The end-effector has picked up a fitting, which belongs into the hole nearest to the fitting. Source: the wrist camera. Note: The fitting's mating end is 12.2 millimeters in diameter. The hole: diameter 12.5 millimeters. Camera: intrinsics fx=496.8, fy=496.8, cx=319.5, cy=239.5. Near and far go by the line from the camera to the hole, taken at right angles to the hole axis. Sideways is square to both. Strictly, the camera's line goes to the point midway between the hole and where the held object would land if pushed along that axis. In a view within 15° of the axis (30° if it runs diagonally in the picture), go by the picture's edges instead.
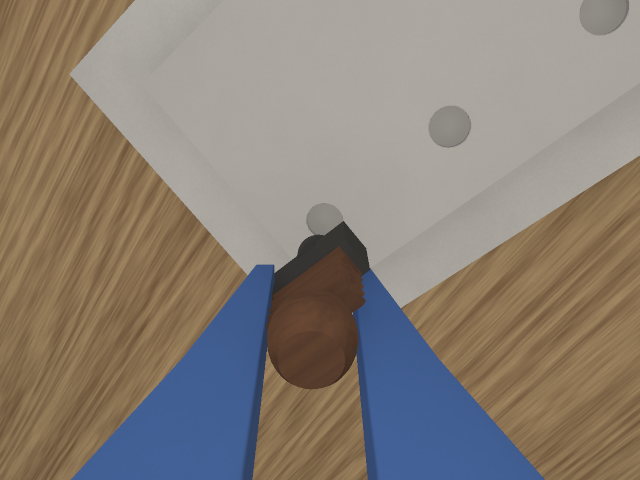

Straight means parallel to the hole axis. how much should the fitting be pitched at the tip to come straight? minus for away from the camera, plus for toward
+2.9°

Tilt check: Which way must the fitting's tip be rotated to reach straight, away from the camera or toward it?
The tip must be rotated 2.9° toward the camera.

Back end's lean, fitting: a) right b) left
a

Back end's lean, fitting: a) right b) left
a

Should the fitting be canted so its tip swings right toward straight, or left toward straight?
Right

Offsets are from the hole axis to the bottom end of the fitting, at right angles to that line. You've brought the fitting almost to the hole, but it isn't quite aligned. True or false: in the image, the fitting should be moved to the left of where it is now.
True
